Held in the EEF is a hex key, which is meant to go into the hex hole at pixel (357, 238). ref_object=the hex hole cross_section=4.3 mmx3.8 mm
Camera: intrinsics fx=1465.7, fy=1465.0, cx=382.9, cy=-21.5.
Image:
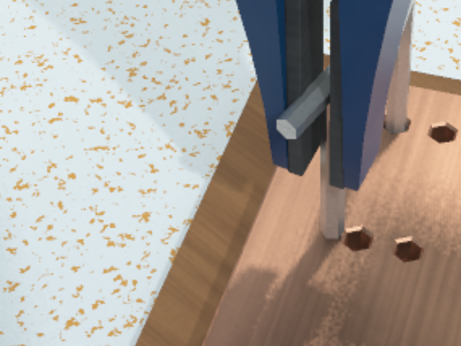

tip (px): (332, 231)
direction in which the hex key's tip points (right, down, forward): [-0.03, 0.76, 0.65]
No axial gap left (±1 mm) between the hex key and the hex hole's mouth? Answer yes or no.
yes
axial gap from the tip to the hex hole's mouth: 0.5 mm
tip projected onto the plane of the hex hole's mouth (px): (332, 233)
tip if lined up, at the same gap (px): (357, 236)
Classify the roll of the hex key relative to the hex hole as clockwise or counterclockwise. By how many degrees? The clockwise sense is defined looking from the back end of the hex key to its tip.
clockwise, 19 deg
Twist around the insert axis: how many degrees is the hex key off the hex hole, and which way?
19°, clockwise
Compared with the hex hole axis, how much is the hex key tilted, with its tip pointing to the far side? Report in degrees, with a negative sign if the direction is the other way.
2
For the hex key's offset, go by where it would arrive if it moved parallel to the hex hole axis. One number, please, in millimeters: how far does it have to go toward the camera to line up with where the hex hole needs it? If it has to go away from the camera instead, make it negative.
+0.9 mm
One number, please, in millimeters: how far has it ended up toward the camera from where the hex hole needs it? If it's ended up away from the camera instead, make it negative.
-0.9 mm
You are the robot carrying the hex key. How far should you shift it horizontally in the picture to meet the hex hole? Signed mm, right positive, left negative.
+3.8 mm
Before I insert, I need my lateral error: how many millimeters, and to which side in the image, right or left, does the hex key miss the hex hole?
3.8 mm, left
